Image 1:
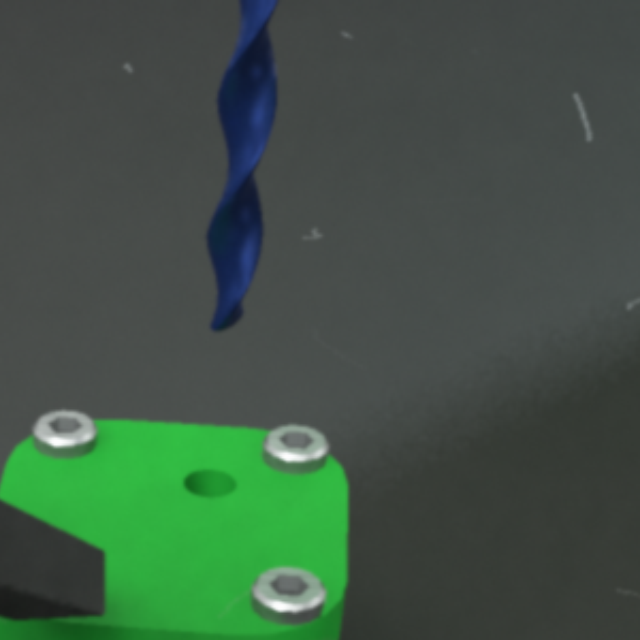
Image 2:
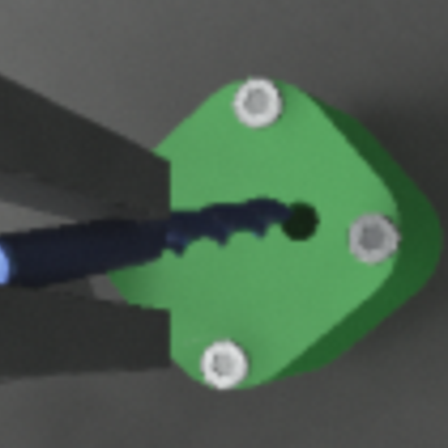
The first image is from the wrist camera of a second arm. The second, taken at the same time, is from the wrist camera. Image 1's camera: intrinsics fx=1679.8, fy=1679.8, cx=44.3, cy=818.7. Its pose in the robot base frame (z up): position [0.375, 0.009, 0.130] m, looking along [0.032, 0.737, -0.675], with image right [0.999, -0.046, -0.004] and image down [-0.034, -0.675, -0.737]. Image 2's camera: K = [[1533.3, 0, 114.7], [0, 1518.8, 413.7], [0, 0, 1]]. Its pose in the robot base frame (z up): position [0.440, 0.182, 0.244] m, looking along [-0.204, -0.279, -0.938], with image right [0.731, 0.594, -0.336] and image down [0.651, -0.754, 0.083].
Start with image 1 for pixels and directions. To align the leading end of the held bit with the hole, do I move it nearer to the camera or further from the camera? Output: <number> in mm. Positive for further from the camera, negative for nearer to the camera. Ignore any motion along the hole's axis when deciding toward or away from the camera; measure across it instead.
-0.6
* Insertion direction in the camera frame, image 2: [0.34, -0.08, 0.94]
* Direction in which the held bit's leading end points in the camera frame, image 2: [0.41, -0.17, 0.89]
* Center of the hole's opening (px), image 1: (209, 483)
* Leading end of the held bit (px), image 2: (273, 215)
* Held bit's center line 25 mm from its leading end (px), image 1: (250, 58)
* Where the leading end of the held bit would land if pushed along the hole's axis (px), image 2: (305, 221)

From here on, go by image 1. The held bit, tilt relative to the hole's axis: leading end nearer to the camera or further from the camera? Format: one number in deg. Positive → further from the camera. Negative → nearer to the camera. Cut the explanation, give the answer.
7.3
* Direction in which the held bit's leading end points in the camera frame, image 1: [0.00, 0.65, 0.76]
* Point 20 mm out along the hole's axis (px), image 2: (263, 215)
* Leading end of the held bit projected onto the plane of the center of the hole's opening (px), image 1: (215, 480)
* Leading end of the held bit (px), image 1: (227, 318)
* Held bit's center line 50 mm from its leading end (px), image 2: (104, 246)
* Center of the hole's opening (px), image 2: (299, 221)
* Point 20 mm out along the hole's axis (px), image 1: (223, 298)
